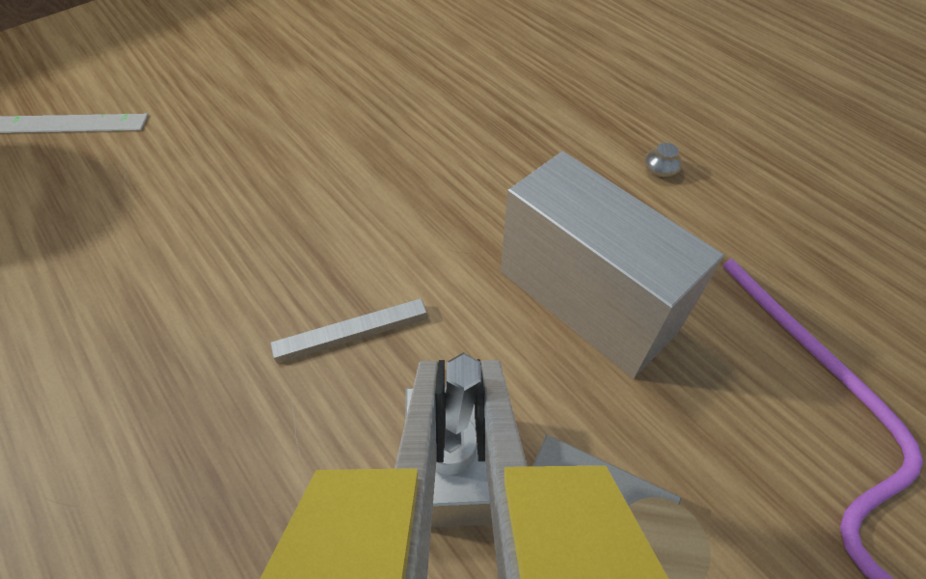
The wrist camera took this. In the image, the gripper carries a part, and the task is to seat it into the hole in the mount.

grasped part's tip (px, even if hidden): [455, 421]
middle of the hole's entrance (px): [449, 437]
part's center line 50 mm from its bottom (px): [461, 384]
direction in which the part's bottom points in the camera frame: [-0.03, 0.39, 0.92]
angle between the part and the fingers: 32 degrees
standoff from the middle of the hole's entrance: 13.6 mm
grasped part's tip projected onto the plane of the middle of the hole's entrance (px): [456, 436]

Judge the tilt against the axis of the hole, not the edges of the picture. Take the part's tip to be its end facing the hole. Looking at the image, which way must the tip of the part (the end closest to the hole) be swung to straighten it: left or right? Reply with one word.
right

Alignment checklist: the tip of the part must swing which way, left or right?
right

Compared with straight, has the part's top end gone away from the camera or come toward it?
Toward

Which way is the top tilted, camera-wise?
Toward the camera.
